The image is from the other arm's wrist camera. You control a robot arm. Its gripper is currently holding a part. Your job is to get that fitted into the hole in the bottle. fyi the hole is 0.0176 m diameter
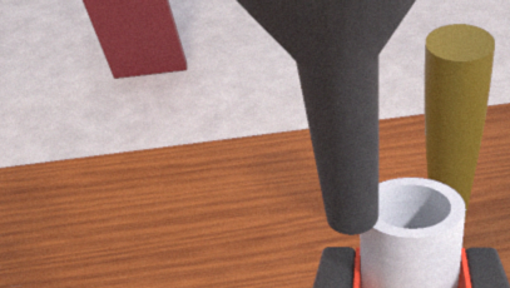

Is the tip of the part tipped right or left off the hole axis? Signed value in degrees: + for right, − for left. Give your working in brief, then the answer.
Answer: Tip at x=352, y=215
30 mm back along its center line: x=341, y=96
If it were straight, that would be at x=346, y=80
The difference has a component of 4.4 px left
At about 5.54 px/mm, that's 4.4 / 5.54 = 0.8 mm
Its back end leans asin(0.8 / 30) = 2° that way, so its tip points right
Answer: 2
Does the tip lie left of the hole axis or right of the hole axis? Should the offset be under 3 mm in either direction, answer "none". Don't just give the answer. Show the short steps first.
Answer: Tip at x=352, y=215, hole at x=412, y=205
Gap along the axis ≈ 1.7 mm
Pushed straight in, it lands at x=352, y=222
Its miss has a component of 59.1 px left
Scale that way ≈ 4.53 px/mm
Offset = 59.1 / 4.53 = 13.0 mm
Answer: Left
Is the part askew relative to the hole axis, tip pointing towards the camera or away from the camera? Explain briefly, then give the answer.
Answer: If it were straight, the part would be seen about 55° from end-on
It's seen about 45° from end-on
Its back end leans 55 - 45 = 10° towards the camera, so its tip points away from the camera
Answer: Away
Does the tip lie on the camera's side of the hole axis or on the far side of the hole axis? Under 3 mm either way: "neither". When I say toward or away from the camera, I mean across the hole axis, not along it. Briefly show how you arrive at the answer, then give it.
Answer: Tip at x=352, y=215, hole at x=412, y=205
Gap along the axis ≈ 1.7 mm
Pushed straight in, it lands at x=352, y=222
Its miss has a component of 16.4 px towards the camera
Scale that way ≈ 2.59 px/mm
Offset = 16.4 / 2.59 = 6.3 mm
Answer: Camera's side
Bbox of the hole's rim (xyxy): [372, 184, 451, 228]
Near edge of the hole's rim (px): x=413, y=228
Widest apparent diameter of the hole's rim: 78 px
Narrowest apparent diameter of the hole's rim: 44 px
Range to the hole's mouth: 14.5 cm
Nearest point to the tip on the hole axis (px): x=412, y=199
